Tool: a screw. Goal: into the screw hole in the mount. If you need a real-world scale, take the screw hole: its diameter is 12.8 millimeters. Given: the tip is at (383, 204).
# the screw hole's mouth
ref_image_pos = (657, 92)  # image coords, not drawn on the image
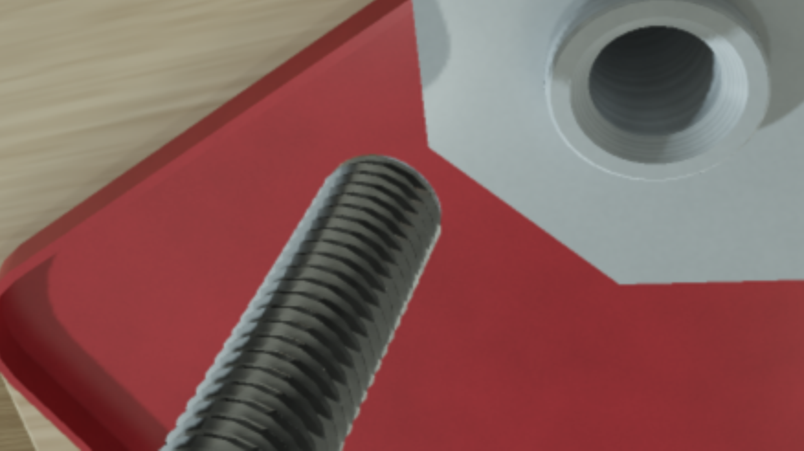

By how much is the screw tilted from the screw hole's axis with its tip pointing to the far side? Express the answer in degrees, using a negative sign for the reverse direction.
3

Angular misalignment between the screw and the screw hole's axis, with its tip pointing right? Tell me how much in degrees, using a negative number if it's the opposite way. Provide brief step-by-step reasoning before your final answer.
Tip at (383, 204)
30 mm back along its center line: (275, 408)
If it were straight, that would be at (368, 432)
The difference has a component of 91.0 px left
At about 12.78 px/mm, that's 91.0 / 12.78 = 7.1 mm
Its back end leans asin(7.1 / 30) = 14° that way, so its tip points right
Answer: 14

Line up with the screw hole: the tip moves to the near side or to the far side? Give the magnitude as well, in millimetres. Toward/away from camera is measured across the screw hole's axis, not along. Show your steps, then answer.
Tip at (383, 204), screw hole at (657, 92)
Gap along the axis ≈ 11.5 mm
Pushed straight in, it lands at (388, 140)
Its miss has a component of 31.0 px to the far side
Scale that way ≈ 8.45 px/mm
Offset = 31.0 / 8.45 = 3.7 mm
Answer: 3.7 mm to the near side
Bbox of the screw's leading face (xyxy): [327, 152, 442, 255]
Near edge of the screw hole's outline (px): (654, 35)
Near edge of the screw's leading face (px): (377, 152)
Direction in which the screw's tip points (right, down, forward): [0.40, -0.38, 0.83]
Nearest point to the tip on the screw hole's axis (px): (675, 156)
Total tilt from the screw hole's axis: 14 degrees
